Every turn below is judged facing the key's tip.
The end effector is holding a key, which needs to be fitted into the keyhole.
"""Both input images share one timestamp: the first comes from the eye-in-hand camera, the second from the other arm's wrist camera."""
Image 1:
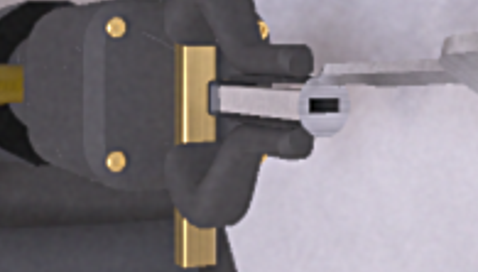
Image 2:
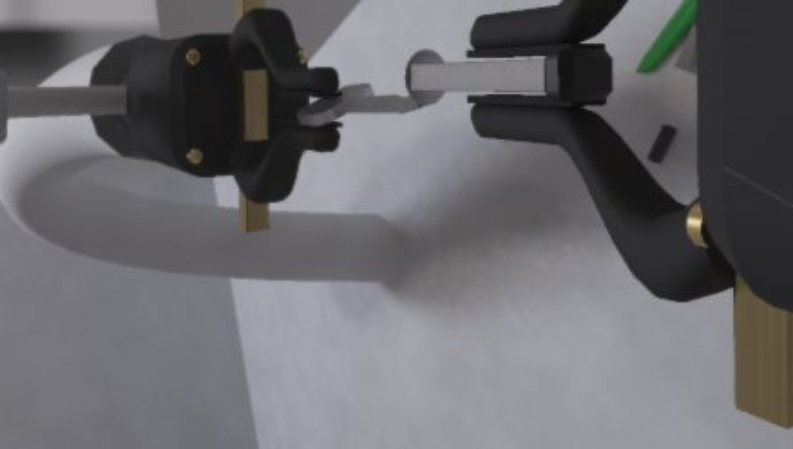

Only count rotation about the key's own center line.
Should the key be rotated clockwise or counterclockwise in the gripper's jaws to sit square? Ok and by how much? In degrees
26° clockwise
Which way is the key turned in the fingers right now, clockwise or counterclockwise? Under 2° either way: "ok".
Counterclockwise
